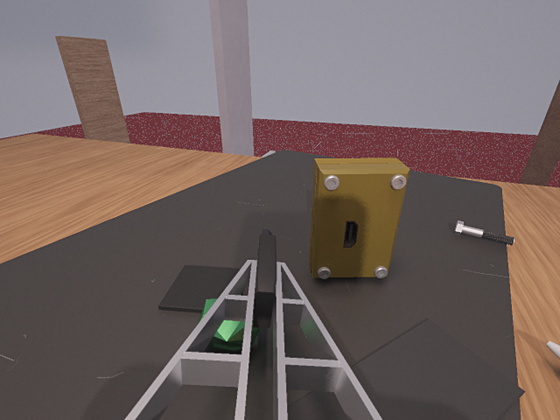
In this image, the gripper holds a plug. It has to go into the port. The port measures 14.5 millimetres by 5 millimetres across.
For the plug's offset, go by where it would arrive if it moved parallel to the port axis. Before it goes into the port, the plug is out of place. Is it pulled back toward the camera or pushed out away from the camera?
Pulled back
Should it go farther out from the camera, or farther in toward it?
Farther out from the camera, 12.9 mm.
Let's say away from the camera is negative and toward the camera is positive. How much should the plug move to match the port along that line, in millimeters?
-12.9 mm
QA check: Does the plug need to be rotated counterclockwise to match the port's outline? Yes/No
Yes
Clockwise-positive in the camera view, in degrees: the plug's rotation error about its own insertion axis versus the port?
7°
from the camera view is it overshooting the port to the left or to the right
to the left
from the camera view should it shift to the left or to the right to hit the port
to the right
